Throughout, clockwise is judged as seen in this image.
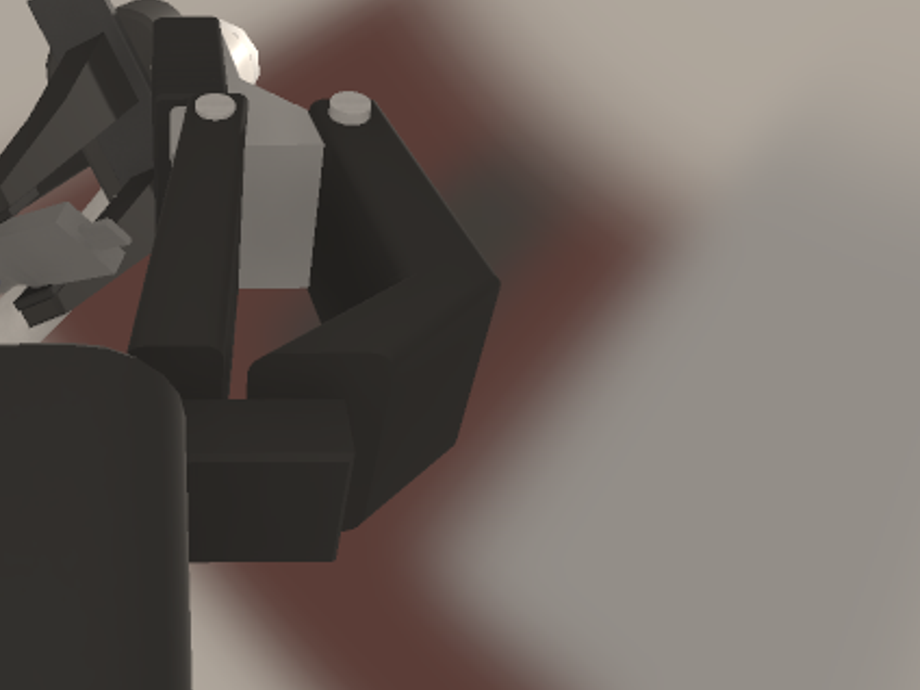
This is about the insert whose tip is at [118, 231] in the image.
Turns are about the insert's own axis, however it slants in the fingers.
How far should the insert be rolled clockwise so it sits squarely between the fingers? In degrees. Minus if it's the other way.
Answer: 24.1
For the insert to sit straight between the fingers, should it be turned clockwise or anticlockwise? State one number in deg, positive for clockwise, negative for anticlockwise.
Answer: 24.1
